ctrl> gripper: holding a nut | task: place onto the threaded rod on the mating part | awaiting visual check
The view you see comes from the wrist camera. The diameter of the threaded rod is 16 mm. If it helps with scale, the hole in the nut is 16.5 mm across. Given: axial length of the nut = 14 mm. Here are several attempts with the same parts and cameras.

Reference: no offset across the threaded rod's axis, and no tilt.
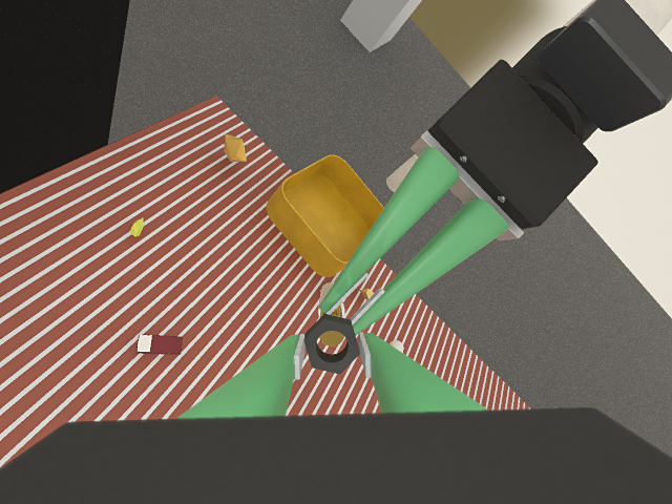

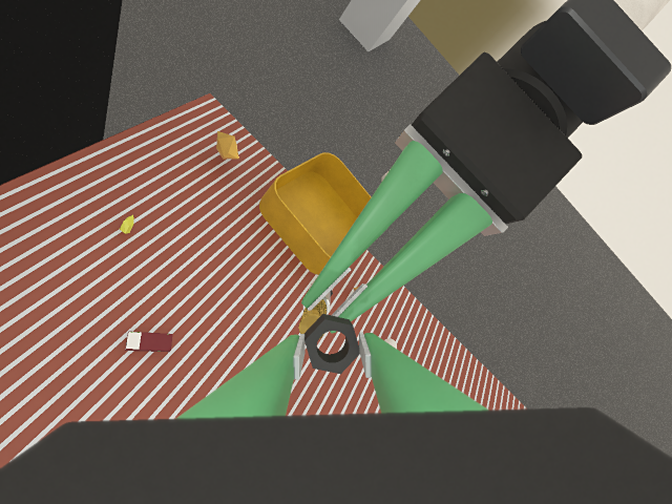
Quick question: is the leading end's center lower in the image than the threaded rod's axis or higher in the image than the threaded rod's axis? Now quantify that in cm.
lower, 0.4 cm
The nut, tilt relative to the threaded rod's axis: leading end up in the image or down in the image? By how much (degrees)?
0°
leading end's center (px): (330, 339)
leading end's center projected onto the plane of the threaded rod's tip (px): (330, 334)

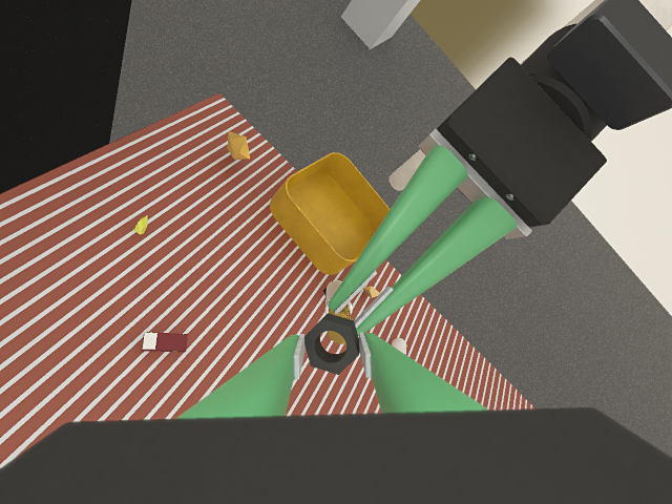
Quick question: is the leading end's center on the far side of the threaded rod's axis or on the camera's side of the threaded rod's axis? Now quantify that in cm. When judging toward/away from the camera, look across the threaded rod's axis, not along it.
far side, 0.1 cm
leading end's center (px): (335, 339)
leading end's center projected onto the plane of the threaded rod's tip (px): (334, 332)

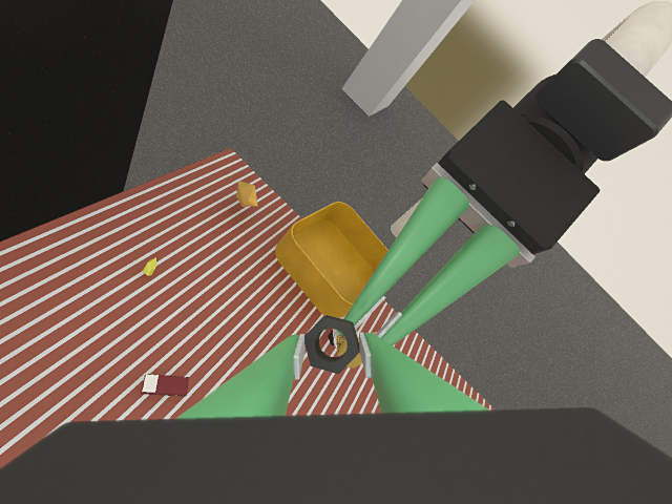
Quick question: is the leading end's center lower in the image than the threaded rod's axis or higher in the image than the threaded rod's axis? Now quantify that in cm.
higher, 0.9 cm
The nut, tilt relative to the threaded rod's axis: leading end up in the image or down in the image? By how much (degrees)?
0°
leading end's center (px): (334, 341)
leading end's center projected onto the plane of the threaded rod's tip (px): (333, 338)

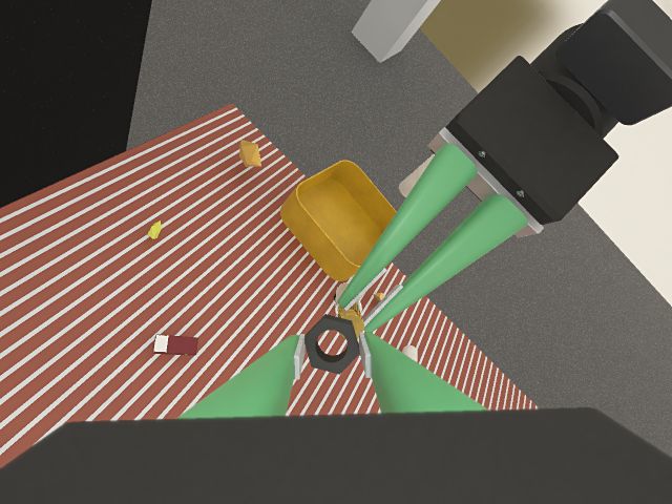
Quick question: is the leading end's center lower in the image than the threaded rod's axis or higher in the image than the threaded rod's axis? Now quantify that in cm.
lower, 0.4 cm
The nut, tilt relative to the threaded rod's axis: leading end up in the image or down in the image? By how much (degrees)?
down, 2°
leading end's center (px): (332, 340)
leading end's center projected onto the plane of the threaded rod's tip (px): (333, 334)

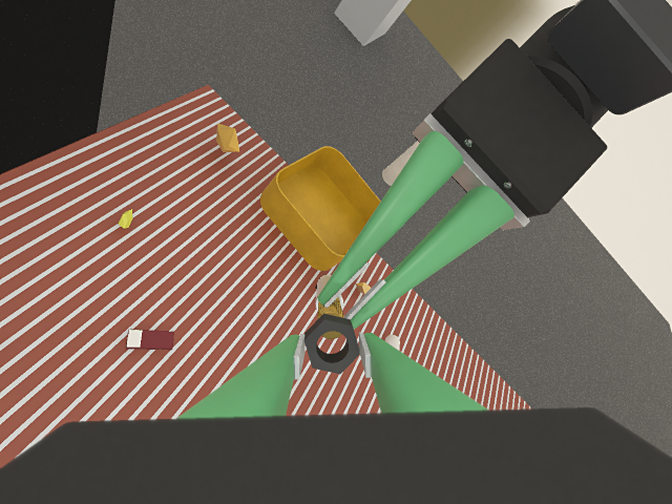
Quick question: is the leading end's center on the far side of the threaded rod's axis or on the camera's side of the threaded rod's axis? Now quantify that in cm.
far side, 0.7 cm
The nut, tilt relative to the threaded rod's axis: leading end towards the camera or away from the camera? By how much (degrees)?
towards, 1°
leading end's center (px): (331, 338)
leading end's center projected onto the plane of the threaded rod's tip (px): (331, 337)

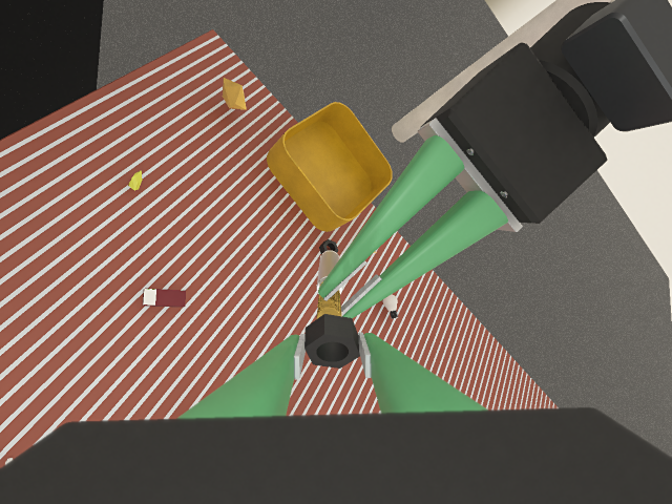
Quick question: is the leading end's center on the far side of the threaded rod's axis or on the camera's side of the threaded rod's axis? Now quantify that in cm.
camera's side, 0.5 cm
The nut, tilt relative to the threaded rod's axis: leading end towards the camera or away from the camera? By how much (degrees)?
towards, 25°
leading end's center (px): (332, 331)
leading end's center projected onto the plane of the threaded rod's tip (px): (332, 312)

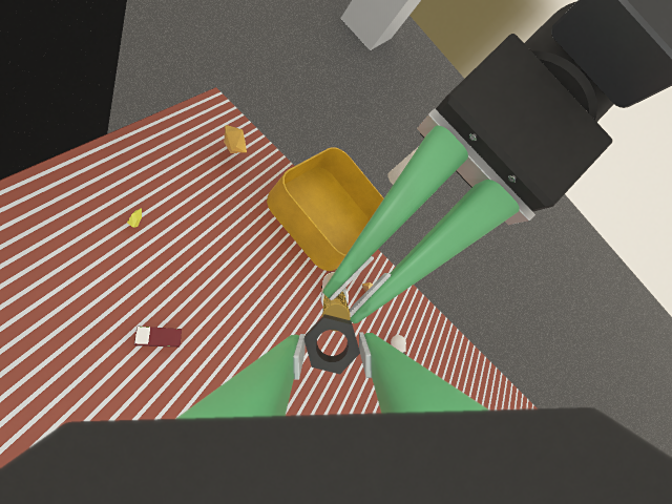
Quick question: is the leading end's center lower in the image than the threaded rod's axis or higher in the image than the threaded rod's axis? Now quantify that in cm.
lower, 1.2 cm
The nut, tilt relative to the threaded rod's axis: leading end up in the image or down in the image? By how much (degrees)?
down, 5°
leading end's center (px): (332, 340)
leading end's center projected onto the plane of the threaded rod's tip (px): (332, 338)
